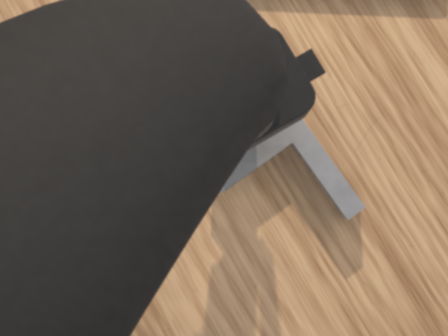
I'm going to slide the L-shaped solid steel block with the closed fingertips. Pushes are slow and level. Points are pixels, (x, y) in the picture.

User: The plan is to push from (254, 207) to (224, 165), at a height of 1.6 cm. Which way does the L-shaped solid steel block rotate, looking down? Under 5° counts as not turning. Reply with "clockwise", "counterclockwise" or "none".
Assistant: clockwise
